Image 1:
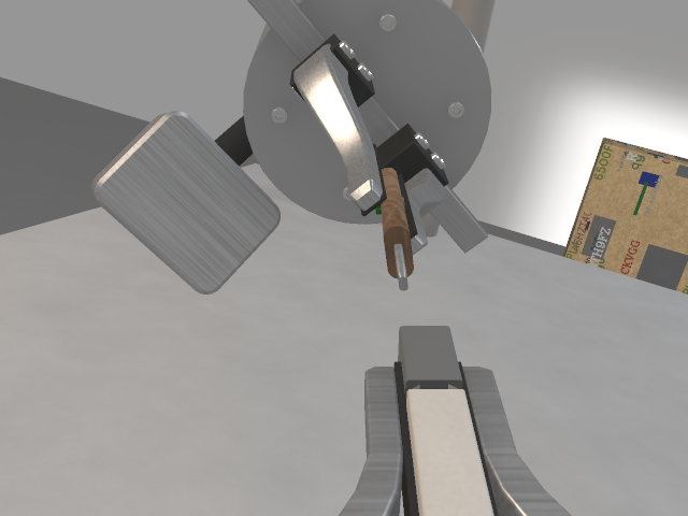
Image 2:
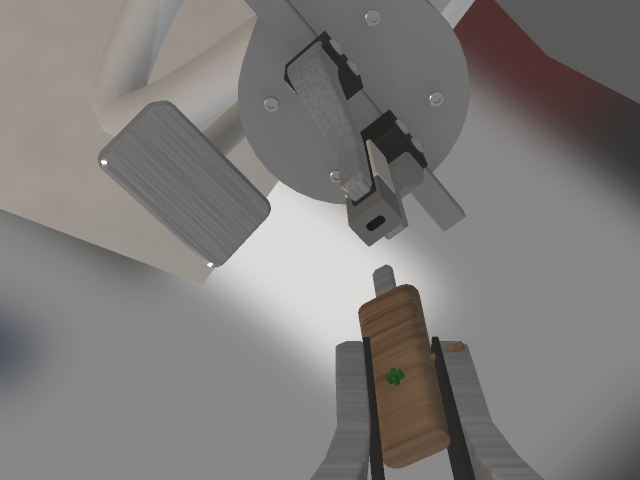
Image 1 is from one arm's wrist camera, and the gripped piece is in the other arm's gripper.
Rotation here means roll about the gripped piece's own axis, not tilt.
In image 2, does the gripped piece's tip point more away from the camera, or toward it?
away

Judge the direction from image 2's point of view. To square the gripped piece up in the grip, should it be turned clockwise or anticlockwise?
clockwise
